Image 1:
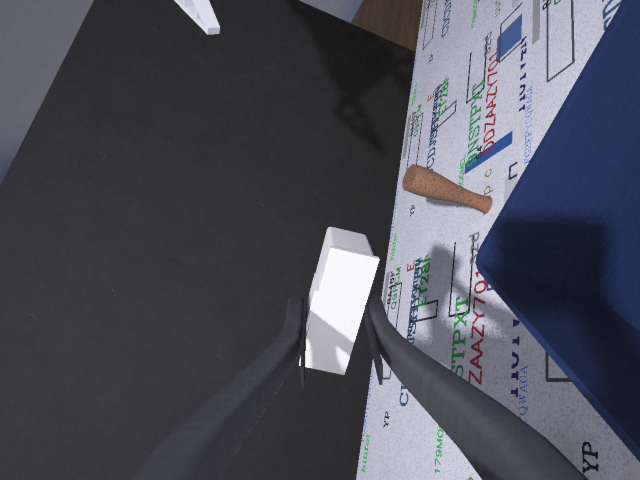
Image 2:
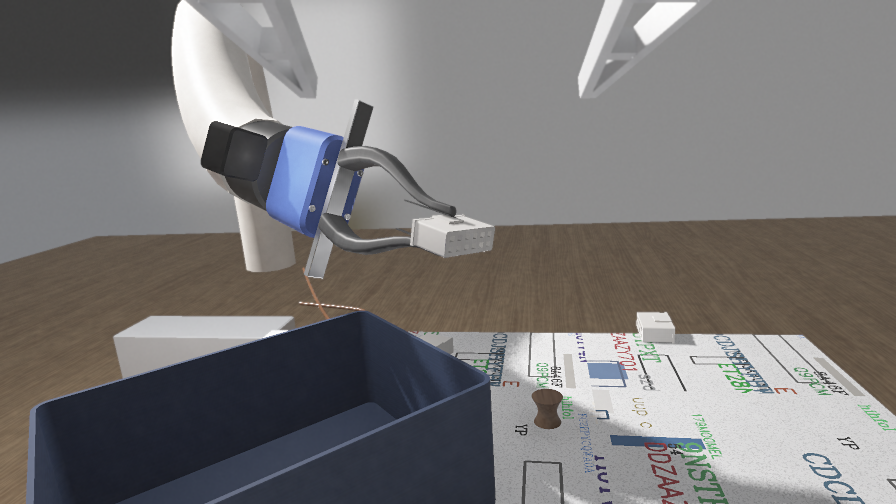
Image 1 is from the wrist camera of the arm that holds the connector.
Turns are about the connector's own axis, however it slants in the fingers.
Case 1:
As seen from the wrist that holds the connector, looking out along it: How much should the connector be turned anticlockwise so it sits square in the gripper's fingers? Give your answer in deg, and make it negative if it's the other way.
15
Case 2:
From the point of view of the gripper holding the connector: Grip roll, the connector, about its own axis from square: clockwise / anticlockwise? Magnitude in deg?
Clockwise, 15 degrees
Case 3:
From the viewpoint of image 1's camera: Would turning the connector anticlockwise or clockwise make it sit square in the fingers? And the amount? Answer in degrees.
Anticlockwise, 15 degrees
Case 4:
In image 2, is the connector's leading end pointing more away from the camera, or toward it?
Toward
